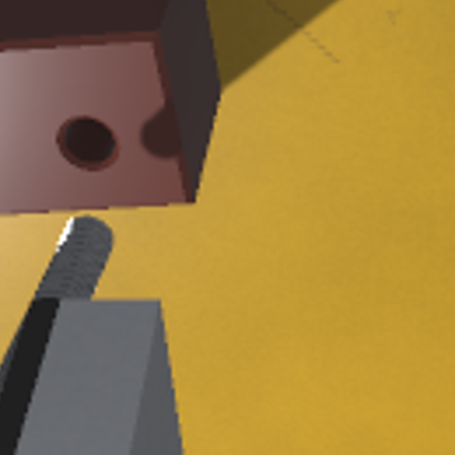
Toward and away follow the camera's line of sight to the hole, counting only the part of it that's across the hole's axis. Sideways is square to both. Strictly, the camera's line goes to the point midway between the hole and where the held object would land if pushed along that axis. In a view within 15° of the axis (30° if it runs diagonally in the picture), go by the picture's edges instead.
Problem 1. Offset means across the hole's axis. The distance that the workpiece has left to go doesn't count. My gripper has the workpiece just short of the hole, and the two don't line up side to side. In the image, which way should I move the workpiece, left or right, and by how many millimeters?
Left, 3 mm
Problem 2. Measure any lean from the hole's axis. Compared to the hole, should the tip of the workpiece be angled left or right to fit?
Left.
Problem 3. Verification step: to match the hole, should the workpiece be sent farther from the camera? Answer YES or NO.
NO
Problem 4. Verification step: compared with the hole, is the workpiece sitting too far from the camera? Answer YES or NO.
YES
